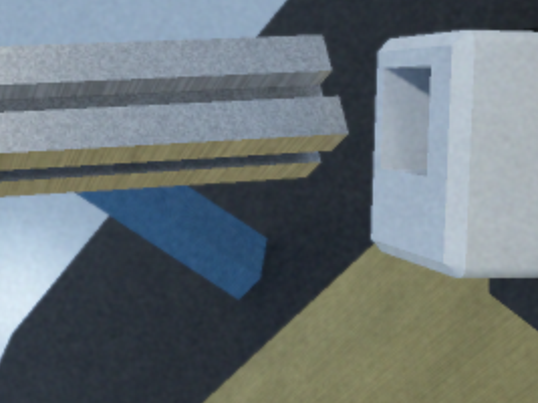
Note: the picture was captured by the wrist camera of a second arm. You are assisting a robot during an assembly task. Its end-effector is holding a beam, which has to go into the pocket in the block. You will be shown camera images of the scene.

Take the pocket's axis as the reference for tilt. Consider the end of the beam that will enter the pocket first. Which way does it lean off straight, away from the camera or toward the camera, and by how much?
Away from the camera, 5°
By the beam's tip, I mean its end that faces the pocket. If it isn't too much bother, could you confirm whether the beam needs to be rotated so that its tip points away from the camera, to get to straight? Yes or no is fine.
No
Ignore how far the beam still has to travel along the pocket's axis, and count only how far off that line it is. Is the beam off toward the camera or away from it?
toward
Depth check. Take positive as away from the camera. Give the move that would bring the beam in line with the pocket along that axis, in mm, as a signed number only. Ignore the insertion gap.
+5.3
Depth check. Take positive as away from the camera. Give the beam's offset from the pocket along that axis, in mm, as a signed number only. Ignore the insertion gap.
-5.3
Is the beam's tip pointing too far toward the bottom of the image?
No
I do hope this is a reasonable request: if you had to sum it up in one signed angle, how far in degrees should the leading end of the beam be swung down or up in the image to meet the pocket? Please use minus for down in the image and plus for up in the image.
-4°
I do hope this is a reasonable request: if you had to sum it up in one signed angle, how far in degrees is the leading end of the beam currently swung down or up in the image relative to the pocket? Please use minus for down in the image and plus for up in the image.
+4°
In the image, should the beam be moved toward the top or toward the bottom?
Bottom
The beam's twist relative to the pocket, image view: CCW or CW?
CCW
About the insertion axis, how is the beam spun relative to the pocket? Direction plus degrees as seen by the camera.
CCW 27°
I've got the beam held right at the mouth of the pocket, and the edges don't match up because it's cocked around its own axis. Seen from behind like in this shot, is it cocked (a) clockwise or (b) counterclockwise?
b
